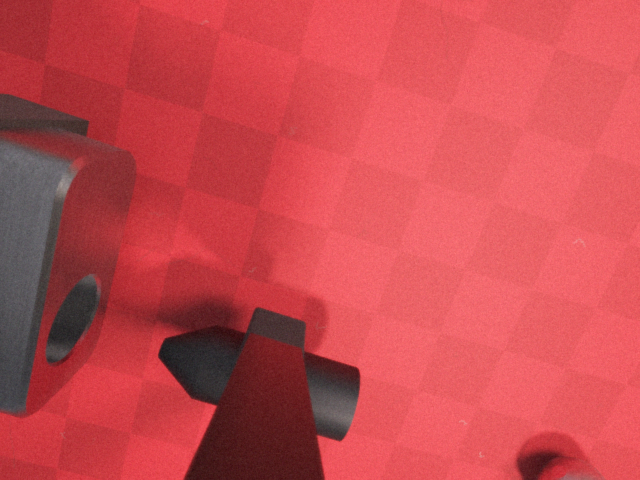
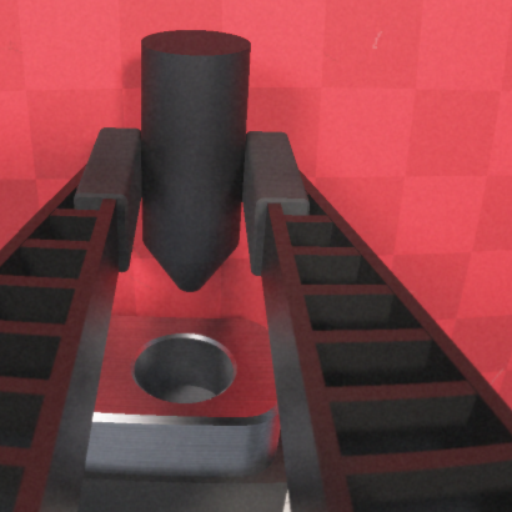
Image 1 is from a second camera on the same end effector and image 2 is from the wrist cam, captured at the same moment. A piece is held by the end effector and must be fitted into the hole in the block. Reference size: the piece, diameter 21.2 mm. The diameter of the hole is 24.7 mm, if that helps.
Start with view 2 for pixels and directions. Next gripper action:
It's lined up and straight, so slide it straight in.
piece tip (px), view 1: (162, 347)
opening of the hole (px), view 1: (75, 319)
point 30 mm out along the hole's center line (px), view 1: (181, 350)
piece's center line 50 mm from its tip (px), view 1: (328, 397)
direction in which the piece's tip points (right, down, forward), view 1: [-0.95, -0.31, -0.08]
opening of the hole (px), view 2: (183, 366)
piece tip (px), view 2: (189, 284)
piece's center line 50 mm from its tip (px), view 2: (195, 71)
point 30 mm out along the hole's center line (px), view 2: (185, 265)
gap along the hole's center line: 25 mm
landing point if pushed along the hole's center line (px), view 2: (188, 365)
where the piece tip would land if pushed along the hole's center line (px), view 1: (75, 322)
